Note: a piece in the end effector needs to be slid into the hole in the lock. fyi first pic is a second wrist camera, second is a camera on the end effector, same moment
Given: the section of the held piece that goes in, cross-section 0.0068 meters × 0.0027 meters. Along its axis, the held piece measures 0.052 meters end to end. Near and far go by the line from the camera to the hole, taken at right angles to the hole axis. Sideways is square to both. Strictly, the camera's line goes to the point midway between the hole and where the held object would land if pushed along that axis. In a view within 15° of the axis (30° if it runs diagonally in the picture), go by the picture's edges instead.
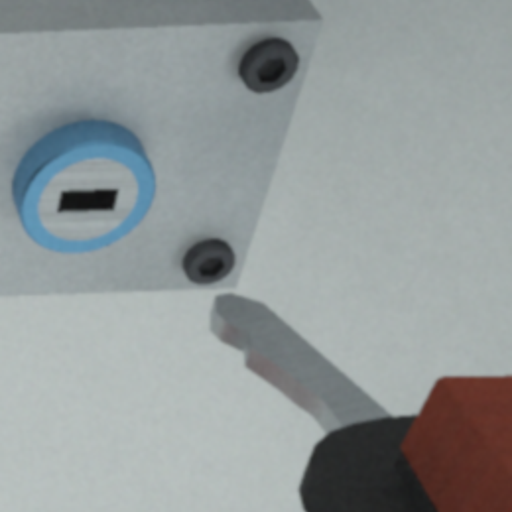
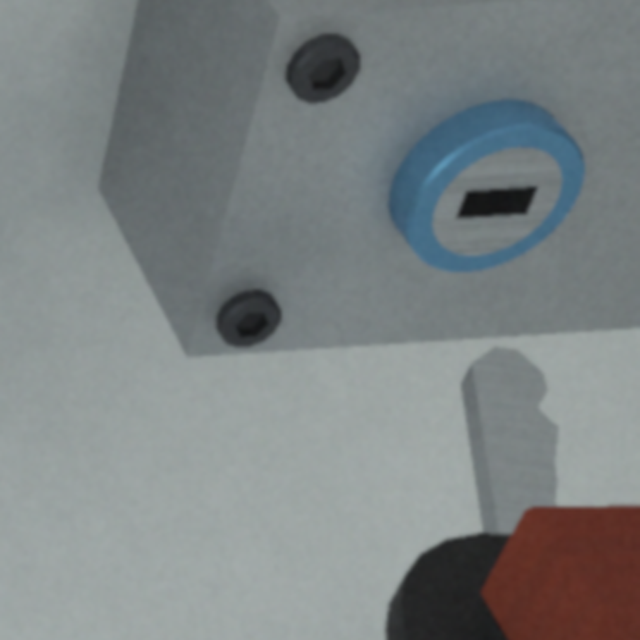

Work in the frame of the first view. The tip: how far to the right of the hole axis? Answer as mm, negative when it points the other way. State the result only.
9.3
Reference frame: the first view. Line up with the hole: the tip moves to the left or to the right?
Left
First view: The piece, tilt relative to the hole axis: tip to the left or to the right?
Left
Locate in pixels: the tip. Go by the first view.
(220, 303)
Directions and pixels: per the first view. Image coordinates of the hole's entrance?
(87, 200)
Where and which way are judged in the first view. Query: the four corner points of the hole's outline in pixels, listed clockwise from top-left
(61, 190), (119, 188), (113, 210), (56, 212)
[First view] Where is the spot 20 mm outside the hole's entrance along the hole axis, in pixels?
(124, 291)
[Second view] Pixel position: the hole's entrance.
(496, 202)
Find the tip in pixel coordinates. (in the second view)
(500, 358)
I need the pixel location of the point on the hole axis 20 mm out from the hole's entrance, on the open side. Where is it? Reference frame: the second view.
(584, 310)
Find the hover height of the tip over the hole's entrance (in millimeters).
24.9
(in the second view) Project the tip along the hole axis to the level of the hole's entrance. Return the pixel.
(399, 221)
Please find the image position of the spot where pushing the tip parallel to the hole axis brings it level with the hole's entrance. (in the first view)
(165, 187)
